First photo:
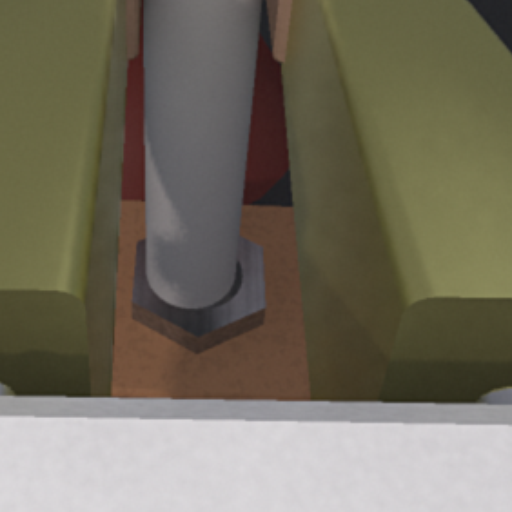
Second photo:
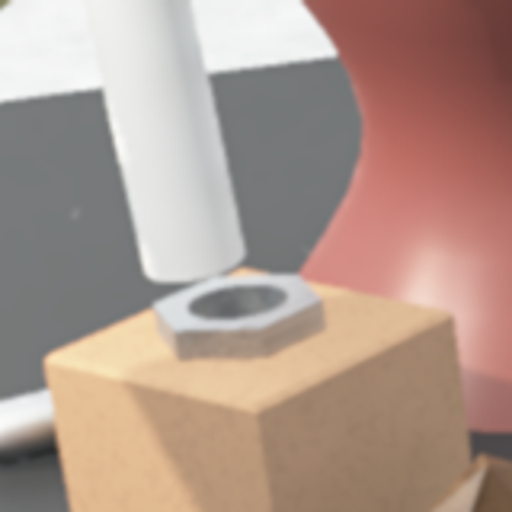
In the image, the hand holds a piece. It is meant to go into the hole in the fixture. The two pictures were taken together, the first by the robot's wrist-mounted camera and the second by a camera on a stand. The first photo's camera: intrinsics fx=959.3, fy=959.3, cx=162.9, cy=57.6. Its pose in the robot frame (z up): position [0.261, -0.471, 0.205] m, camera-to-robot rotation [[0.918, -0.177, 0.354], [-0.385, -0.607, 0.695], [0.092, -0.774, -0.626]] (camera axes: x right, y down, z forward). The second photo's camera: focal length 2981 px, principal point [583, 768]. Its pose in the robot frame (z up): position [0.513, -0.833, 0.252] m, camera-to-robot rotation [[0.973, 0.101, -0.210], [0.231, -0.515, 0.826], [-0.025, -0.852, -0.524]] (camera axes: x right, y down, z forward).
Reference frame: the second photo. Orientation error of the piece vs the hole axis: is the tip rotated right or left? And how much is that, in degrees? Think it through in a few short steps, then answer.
Tip at [195, 261]
30 mm back along its center line: [159, 99]
If it were straight, that would be at [169, 95]
The difference has a component of 10.2 px left
At about 5.83 px/mm, that's 10.2 / 5.83 = 1.7 mm
Its back end leans asin(1.7 / 30) = 3° that way, so its tip points right
Answer: 3° right
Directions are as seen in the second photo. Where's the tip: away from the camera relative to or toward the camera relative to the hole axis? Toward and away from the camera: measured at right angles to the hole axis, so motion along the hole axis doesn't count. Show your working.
The second photo: tip at [195, 261], hole at [237, 301]
The first photo: tip at [190, 269], hole at [199, 273]
Let g be the gap along the axis, d the offset away from the second photo's camera, and s the offset to the right in the second photo
s ≈ -6.3 mm
In the second photo it looks 8.0 mm out along the axis: 0.95 g + 0.33 d = 8.0
In the first photo it looks -1.7 mm across the axis (right is positive): -0.76 d + 0.65 s = -1.7
Solving: g = 9.5 mm, d = -3.2 mm
Answer: Toward
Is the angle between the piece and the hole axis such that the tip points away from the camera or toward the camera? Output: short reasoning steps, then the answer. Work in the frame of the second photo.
If it were straight, the piece would be seen about 72° from end-on
It's seen about 69° from end-on
Its back end leans 72 - 69 = 3° toward the camera, so its tip points away from the camera
Answer: Away
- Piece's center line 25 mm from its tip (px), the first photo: [194, 189]
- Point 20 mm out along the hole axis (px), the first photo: [202, 208]
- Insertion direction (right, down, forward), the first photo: [-0.01, 0.78, 0.63]
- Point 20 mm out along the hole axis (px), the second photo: [221, 194]
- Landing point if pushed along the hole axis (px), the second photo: [203, 312]
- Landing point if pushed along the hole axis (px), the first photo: [189, 299]
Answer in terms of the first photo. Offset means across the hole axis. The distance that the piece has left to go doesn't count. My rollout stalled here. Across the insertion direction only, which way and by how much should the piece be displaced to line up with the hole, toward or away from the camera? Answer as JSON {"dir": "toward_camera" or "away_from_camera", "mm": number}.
{"dir": "away_from_camera", "mm": 6.8}
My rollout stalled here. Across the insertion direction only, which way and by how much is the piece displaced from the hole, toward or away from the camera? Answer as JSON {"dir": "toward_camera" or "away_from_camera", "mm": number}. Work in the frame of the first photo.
{"dir": "toward_camera", "mm": 6.8}
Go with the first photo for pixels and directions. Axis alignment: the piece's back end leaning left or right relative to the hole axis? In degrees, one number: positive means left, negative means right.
0
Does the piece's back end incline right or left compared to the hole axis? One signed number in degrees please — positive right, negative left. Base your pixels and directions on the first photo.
0
